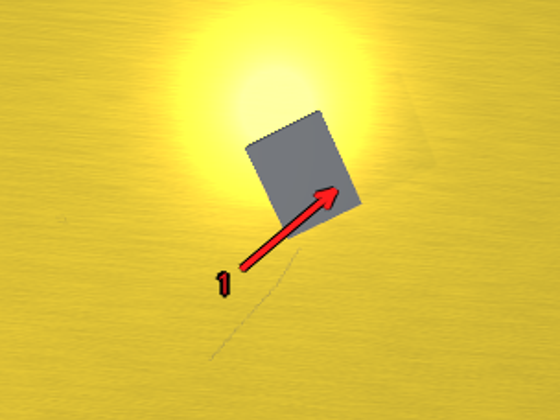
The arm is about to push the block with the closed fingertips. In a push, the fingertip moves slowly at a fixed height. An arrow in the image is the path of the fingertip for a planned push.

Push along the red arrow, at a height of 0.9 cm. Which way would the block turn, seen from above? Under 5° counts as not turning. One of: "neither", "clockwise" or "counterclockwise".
counterclockwise
